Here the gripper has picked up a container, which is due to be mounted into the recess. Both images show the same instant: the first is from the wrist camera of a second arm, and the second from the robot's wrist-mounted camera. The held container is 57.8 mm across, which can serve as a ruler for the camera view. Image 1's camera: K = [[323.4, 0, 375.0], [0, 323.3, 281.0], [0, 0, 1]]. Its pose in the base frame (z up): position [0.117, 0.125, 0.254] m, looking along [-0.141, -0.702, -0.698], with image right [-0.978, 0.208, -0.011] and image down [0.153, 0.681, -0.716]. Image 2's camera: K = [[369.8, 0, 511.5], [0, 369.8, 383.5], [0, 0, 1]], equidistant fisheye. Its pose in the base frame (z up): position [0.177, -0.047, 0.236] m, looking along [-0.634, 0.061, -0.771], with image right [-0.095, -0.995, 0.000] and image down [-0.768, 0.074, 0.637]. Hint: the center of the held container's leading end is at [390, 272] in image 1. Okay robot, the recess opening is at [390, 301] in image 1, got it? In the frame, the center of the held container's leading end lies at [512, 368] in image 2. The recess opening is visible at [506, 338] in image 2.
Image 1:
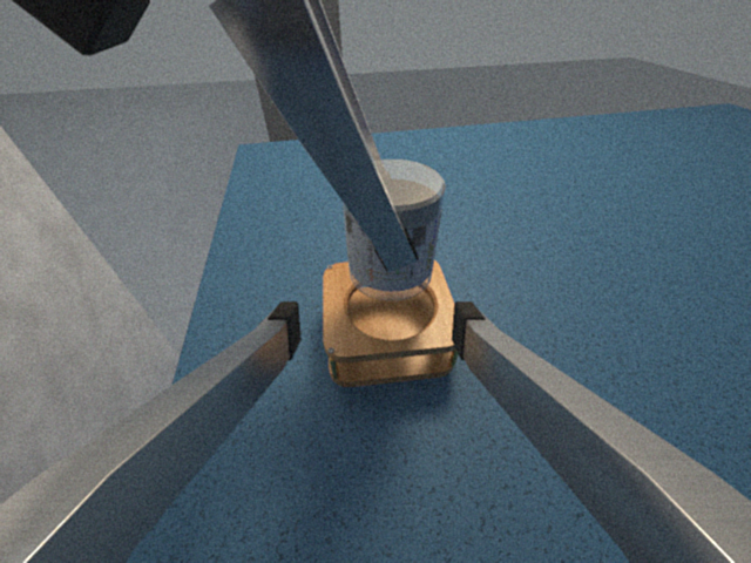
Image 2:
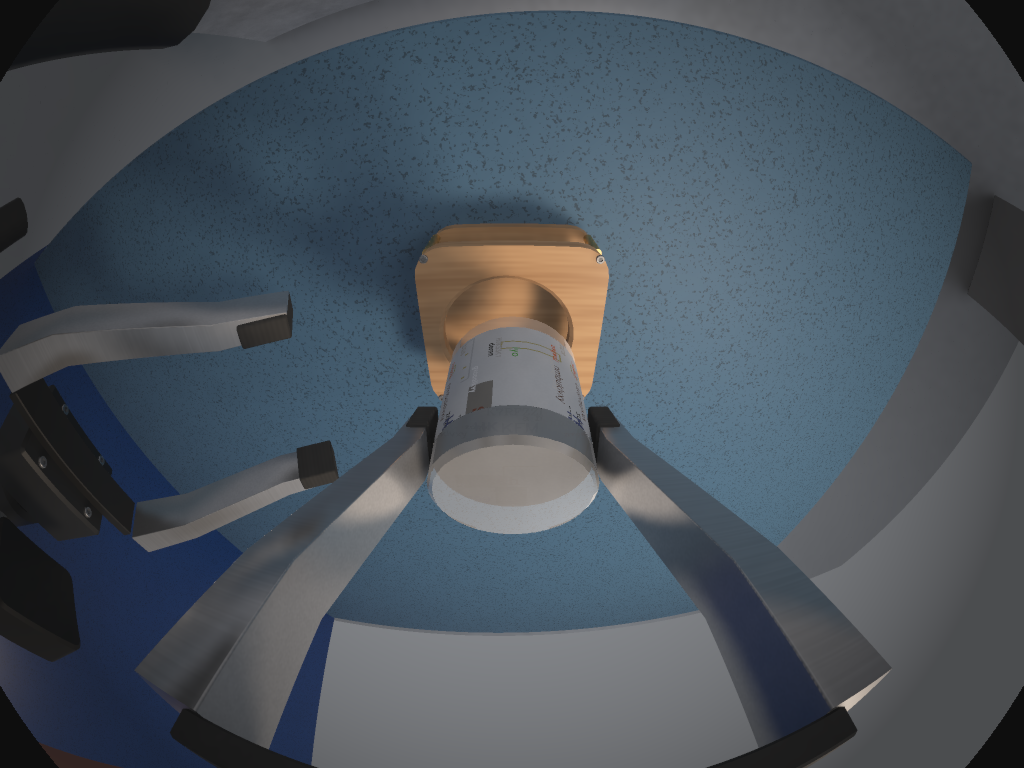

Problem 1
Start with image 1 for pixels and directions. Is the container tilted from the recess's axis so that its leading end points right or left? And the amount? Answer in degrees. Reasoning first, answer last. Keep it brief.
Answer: Leading end at [390, 272]
50 mm back along its center line: [392, 211]
If it were straight, that would be at [392, 211]
The difference has a component of 0.0 px right
At about 1.67 px/mm, that's 0.0 / 1.67 = 0.0 mm
Its rear end leans asin(0.0 / 50) = 0° that way
Final answer: 0°

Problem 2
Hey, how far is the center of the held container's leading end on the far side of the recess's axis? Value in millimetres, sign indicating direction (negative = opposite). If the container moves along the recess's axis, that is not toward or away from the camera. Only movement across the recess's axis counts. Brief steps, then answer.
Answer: Image 1: leading end at [390, 272], recess at [390, 301]
Image 2: leading end at [512, 368], recess at [506, 338]
Let g be the gap along the axis, d the offset away from image 1's camera, and s the offset to the right in image 1
s ≈ -0.8 mm
In image 1 it looks 20.5 mm out along the axis: 0.67 g + 0.74 d = 20.5
In image 2 it looks 3.4 mm across the axis (right is positive): 0.99 d - 0.14 s = 3.4
Solving: g = 26.9 mm, d = 3.3 mm
Final answer: 3.3

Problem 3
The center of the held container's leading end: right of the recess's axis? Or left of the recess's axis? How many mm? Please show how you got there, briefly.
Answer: Leading end at [390, 272], recess at [390, 301]
Gap along the axis ≈ 26.9 mm
Pushed straight in, it lands at [389, 298]
Its miss has a component of 1.0 px left
Scale that way ≈ 1.32 px/mm
Offset = 1.0 / 1.32 = 0.8 mm
Final answer: 0.8 mm left

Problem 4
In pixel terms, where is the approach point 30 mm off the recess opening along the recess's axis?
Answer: [391, 272]

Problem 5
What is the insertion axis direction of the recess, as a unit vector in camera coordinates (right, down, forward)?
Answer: [0.01, 0.72, 0.70]

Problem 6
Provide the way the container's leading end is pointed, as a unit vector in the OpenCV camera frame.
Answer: [0.01, 0.72, 0.70]

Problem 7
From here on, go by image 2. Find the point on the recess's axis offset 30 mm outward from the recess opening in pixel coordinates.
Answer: [505, 373]

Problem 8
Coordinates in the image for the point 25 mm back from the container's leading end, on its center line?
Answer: [512, 405]

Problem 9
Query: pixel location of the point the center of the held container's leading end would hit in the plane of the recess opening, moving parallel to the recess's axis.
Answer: [512, 337]
